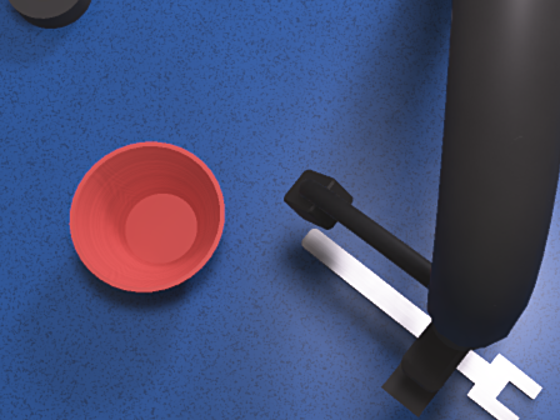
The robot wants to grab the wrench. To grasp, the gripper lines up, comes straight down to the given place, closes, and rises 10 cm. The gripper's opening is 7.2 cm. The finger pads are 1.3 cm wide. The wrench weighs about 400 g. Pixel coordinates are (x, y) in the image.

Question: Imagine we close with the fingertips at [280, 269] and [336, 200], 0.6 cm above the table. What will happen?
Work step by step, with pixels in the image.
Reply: Way in: clear.
The fingers overlap it by 0.5 cm from their tips.
Width at the pads: 1.7 cm
Once gripped, the pads press on it head-on.
Weight: about 400 g
Center of mass: [424, 329], 11.9 cm horizontally from the middle of where it's gripped
That's more twist than the pads can resist.
Answer: It swings in the fingers, since they grip too far from its center of mass.
